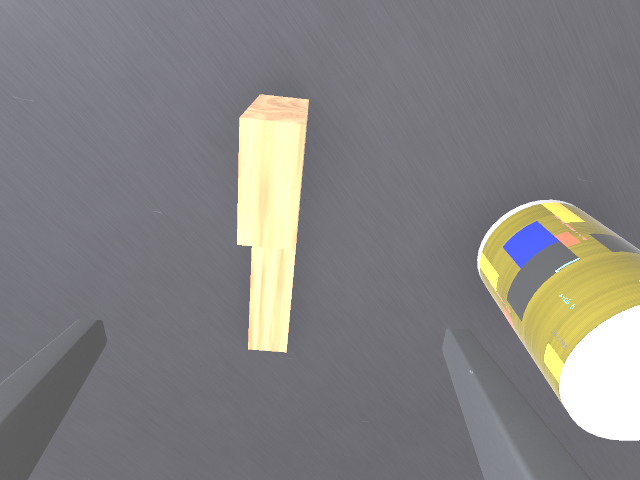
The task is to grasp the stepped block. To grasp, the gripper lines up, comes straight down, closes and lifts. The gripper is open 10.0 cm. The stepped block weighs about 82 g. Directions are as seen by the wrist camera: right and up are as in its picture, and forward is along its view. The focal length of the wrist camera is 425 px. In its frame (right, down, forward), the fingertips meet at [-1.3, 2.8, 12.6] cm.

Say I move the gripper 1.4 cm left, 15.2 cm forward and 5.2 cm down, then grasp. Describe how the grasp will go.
The fingers miss it, and close on air.
